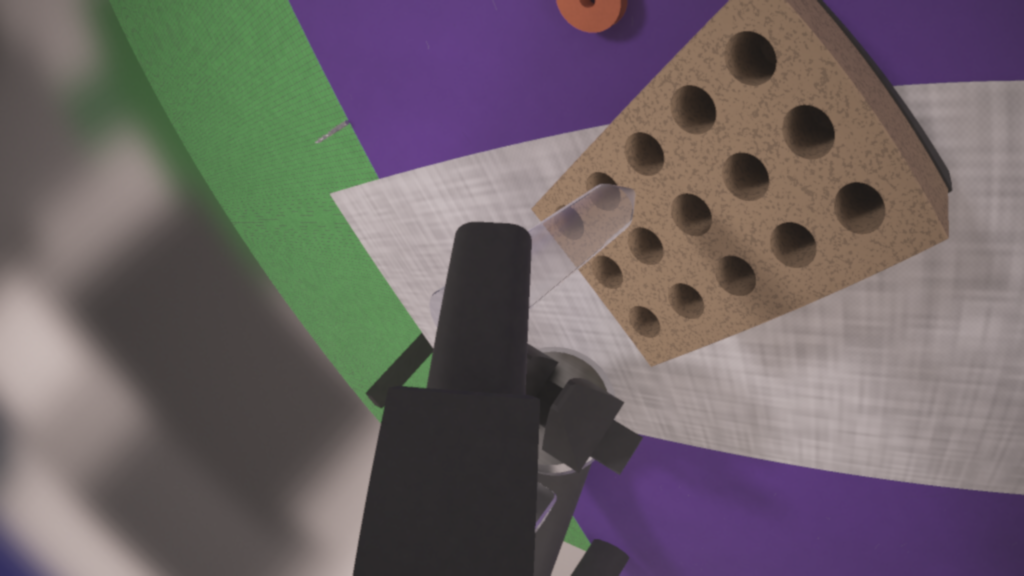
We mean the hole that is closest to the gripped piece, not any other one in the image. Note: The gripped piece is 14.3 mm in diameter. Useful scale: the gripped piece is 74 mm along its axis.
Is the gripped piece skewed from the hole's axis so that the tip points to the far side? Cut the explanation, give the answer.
Yes
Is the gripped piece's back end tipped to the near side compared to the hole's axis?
Yes
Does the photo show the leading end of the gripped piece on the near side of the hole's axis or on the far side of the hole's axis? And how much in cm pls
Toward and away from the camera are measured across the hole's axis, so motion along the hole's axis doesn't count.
Near side, 0.03 cm
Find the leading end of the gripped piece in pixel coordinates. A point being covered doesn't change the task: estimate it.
(630, 193)
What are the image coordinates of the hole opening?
(644, 154)
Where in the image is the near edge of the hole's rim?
(659, 143)
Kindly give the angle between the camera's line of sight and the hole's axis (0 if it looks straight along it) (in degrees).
37°
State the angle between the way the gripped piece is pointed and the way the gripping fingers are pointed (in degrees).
36°
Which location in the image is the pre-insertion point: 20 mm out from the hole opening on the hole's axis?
(609, 175)
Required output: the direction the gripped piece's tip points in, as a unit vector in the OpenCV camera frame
[0.61, -0.46, 0.64]
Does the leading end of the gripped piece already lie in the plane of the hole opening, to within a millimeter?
No
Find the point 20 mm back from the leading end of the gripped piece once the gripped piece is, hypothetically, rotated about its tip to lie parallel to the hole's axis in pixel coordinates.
(590, 221)
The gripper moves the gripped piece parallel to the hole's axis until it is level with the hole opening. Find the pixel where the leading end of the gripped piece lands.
(657, 173)
